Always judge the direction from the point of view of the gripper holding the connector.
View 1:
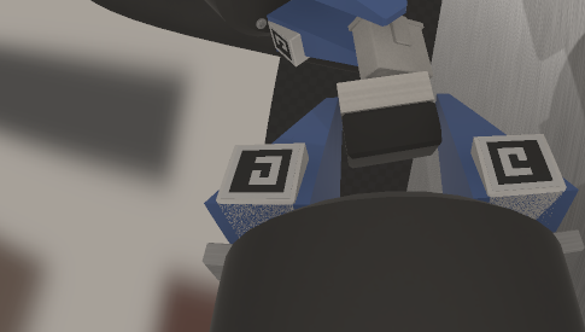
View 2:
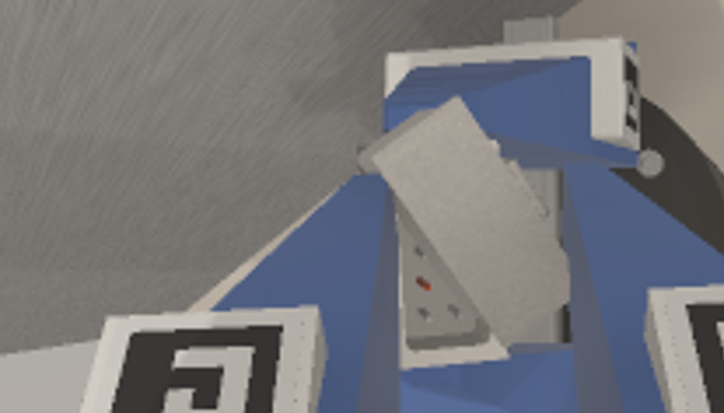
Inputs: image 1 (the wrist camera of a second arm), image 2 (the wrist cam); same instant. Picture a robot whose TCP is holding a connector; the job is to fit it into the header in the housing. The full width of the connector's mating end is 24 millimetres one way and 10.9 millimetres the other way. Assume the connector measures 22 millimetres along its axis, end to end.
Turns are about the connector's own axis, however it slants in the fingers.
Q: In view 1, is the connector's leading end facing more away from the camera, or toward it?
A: Toward
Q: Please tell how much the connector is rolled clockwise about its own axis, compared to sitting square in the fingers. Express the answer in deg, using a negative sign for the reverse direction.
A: -31.8
